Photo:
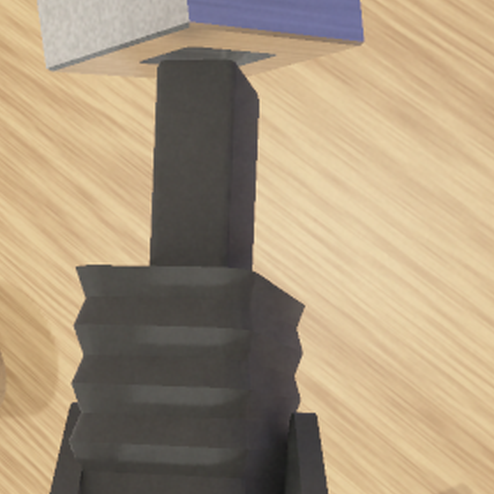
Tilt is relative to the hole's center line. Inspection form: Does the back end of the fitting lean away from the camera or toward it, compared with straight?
The back end leans 6° toward the camera.

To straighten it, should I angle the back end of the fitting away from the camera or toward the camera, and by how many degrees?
Away from the camera, 6 degrees

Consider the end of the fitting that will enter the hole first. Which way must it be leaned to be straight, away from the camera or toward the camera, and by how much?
Toward the camera, 6°

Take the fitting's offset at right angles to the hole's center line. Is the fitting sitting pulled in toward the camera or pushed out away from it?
Pulled in toward the camera, 5.2 mm.

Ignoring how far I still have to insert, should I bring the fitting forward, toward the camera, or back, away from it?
I should bring it back.

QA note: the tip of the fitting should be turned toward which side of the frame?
Left

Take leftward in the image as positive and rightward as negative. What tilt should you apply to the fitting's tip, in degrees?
9°

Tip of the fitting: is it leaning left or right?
Right.
